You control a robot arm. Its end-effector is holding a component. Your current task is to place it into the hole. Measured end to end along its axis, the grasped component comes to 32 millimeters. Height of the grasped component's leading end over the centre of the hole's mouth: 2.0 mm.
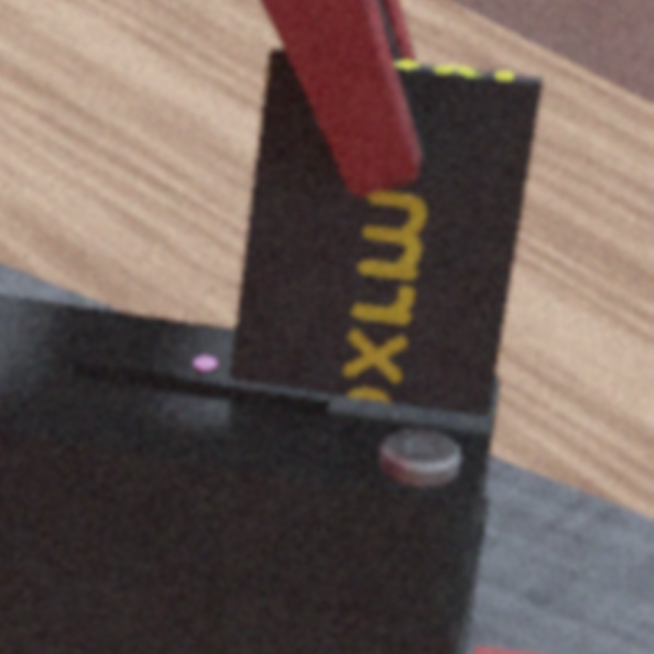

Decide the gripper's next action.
Swing the component's top 10° toward the camera, pivoting on its bottom. Shift the component 15.0 mm left and 1.8 mm away from the camera. Then guide it straight in.

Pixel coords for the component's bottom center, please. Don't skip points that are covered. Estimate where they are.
[358, 395]

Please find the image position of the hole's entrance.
[196, 388]

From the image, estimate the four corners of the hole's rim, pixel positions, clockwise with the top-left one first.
[72, 361], [331, 400], [325, 416], [65, 376]

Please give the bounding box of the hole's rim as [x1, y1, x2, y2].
[65, 361, 331, 416]

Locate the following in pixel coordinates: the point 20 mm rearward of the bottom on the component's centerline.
[387, 192]

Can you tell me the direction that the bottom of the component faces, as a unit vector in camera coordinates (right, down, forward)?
[-0.03, 0.91, 0.41]

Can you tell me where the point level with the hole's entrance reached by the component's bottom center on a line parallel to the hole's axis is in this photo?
[356, 413]

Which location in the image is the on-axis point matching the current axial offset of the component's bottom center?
[198, 370]

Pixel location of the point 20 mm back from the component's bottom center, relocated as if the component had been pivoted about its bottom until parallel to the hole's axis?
[381, 206]
